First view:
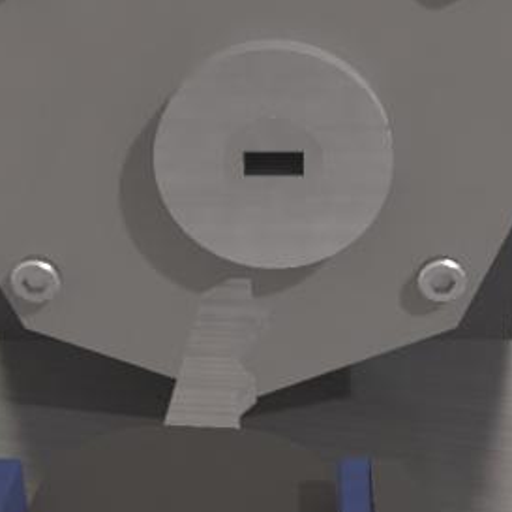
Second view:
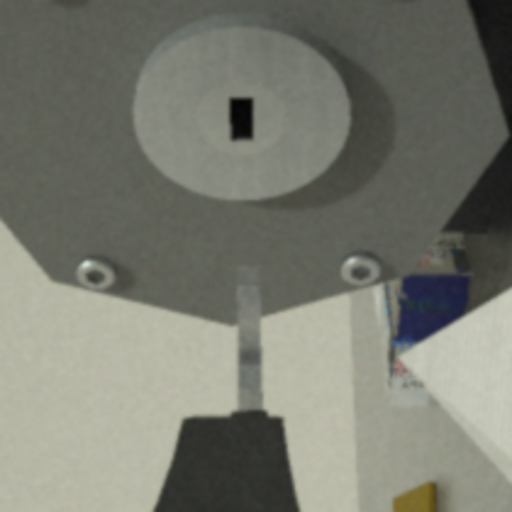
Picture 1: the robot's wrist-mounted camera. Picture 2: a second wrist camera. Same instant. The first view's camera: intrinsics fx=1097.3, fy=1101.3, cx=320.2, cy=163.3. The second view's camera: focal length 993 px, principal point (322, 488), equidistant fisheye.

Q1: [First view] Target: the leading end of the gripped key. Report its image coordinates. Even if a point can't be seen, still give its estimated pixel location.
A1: (241, 289)

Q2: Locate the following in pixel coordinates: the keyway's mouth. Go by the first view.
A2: (273, 163)

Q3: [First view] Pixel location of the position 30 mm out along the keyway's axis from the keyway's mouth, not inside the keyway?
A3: (264, 280)

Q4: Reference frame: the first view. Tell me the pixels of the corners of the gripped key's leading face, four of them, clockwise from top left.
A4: (230, 278), (250, 279), (251, 300), (231, 300)

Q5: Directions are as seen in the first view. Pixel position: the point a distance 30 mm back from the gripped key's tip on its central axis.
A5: (194, 484)

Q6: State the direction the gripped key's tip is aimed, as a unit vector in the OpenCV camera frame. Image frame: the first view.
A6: [0.06, -0.43, 0.90]

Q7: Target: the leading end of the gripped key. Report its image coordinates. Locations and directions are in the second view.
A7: (248, 271)

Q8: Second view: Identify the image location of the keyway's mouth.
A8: (241, 119)

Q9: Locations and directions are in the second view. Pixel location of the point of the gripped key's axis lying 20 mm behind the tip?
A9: (250, 403)

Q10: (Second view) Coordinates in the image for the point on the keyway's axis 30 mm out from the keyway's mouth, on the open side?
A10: (235, 260)

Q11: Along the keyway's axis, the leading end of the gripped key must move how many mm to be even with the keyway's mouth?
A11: 29.4 mm

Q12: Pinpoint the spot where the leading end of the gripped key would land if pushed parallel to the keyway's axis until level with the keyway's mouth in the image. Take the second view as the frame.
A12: (252, 133)

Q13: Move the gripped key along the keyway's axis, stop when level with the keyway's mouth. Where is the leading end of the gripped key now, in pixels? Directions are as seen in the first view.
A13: (254, 174)

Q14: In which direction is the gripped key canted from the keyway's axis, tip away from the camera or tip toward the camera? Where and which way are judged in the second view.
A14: Toward

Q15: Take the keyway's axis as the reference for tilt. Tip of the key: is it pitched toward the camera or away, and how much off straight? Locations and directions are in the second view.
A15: Toward, 4°

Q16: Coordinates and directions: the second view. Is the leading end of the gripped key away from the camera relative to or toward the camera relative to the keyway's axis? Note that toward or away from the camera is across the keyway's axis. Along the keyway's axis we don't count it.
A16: Away

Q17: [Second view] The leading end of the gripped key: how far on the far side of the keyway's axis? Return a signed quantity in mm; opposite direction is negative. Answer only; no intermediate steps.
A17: 2.5
